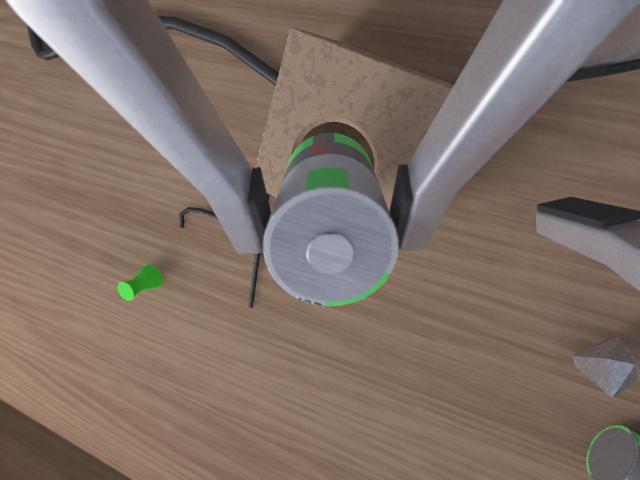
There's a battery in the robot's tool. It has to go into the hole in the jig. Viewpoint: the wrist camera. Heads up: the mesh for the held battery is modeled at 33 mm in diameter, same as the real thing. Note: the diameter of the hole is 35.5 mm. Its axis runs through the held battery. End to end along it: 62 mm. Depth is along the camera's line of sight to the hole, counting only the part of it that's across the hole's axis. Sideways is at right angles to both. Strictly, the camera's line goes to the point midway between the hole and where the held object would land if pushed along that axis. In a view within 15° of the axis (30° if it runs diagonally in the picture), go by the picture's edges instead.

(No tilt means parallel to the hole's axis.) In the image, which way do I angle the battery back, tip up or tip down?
Tip down

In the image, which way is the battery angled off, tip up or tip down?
Tip up

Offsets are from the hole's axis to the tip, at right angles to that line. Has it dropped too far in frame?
Yes

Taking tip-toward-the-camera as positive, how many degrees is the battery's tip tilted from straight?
-16 degrees

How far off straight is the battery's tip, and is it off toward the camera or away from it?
16°, away from the camera

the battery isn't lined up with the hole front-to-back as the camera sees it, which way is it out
forward, toward the camera

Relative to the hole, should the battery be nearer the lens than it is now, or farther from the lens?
Farther

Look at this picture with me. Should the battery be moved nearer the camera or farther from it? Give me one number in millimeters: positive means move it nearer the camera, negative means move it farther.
-3.4 mm
